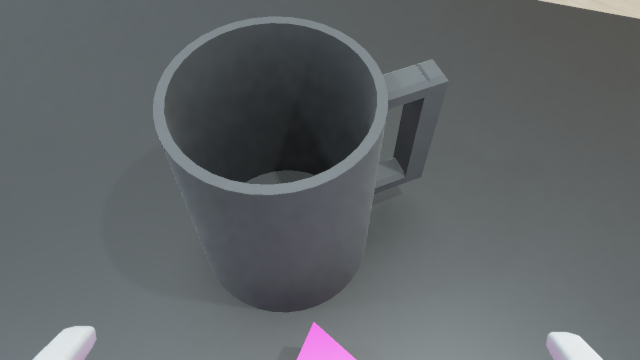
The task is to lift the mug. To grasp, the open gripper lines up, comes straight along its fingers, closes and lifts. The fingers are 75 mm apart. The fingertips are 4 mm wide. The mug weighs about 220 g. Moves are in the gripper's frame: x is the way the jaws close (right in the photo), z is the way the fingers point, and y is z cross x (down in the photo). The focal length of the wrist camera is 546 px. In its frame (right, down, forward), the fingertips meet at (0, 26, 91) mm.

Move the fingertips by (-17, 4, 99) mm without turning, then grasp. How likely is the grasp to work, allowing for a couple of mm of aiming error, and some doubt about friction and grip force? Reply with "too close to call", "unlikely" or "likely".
too close to call

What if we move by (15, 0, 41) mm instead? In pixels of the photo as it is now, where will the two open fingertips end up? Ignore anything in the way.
(226, 237) and (540, 241)

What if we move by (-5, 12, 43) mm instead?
(149, 279) and (452, 282)

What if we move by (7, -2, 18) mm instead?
(167, 276) and (547, 280)
